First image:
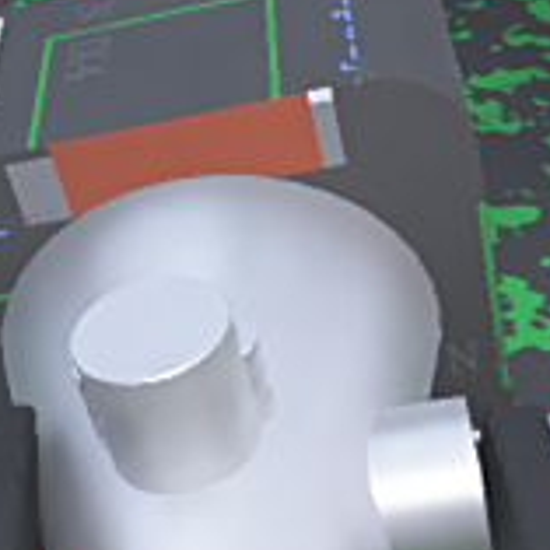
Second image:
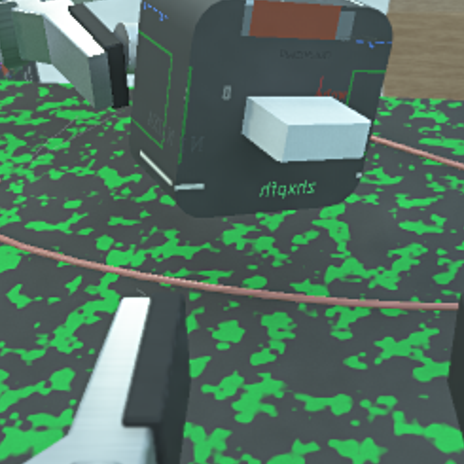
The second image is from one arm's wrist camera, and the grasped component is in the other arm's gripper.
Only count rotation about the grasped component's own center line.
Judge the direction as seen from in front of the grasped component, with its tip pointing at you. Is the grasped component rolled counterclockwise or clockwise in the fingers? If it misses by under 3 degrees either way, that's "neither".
clockwise

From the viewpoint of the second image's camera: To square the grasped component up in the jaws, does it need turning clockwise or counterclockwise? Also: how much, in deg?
counterclockwise, 14 degrees

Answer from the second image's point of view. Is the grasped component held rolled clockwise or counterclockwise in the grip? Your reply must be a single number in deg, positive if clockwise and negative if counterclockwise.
+14

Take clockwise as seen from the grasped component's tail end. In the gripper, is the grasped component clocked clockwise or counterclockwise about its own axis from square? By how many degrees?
counterclockwise, 14 degrees
